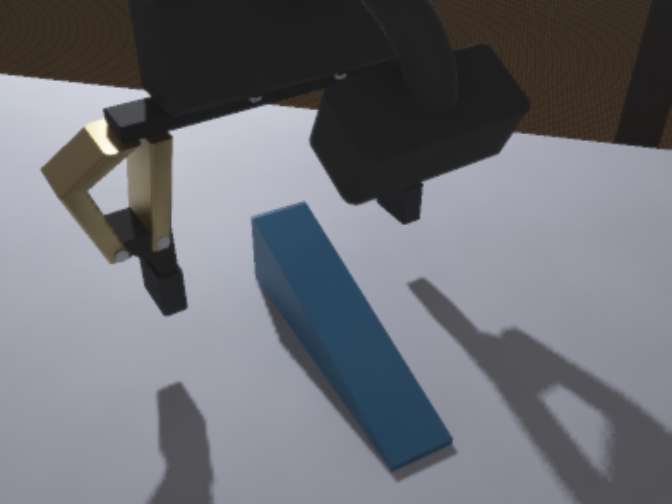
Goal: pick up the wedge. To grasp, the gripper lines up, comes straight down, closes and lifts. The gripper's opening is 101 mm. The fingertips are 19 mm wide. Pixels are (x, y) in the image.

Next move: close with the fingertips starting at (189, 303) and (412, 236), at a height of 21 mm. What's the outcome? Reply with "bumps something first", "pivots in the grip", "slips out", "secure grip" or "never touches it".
secure grip
